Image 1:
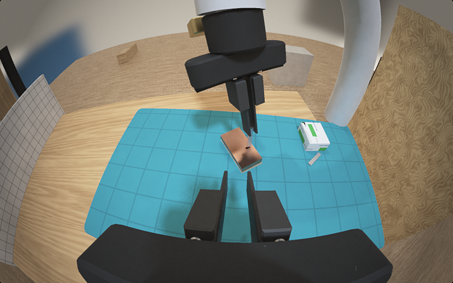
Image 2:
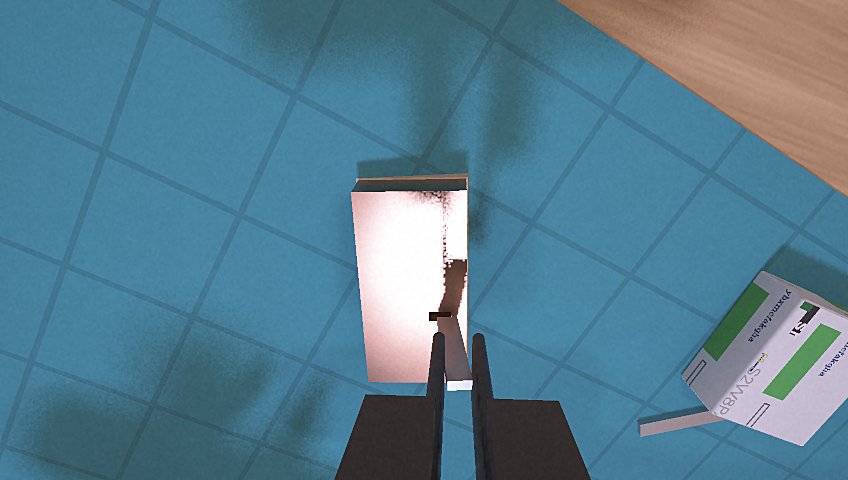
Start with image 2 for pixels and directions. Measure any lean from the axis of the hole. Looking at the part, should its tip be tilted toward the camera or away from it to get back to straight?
toward
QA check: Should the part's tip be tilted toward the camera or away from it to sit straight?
The tip should be tilted 5° toward the camera.
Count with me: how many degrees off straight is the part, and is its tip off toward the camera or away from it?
5 degrees, away from the camera.
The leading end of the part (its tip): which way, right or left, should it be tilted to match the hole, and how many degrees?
Right, 6°
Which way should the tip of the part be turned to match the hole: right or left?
Right
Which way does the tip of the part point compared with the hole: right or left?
Left
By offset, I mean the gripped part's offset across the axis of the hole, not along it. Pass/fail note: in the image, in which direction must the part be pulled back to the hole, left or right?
Left
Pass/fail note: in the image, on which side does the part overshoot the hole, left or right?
Right
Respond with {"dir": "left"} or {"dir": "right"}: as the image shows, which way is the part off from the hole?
{"dir": "right"}
